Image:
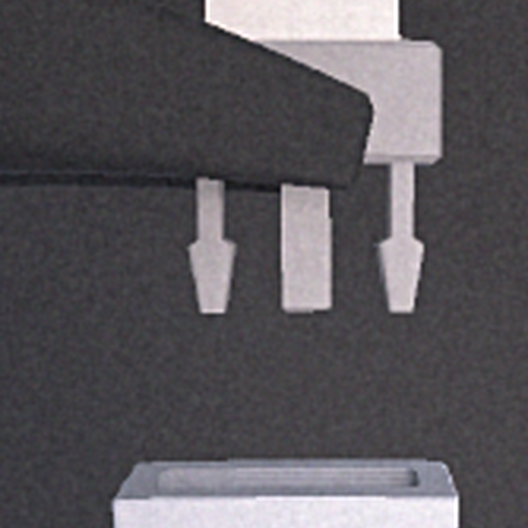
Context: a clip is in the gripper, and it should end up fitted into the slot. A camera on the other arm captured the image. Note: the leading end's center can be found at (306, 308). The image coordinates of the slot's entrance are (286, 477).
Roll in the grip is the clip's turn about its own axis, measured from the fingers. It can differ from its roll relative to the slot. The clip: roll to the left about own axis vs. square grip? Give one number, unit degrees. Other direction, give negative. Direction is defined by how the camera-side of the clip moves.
15
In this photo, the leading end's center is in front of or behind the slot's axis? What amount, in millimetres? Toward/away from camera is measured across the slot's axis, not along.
Behind, 17.0 mm
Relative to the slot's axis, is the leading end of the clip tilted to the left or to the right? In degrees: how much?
0 degrees
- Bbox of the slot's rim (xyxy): [151, 468, 421, 489]
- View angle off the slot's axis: 73 degrees
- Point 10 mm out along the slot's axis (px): (285, 394)
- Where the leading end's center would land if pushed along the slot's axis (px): (308, 440)
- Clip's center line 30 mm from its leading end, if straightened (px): (302, 77)
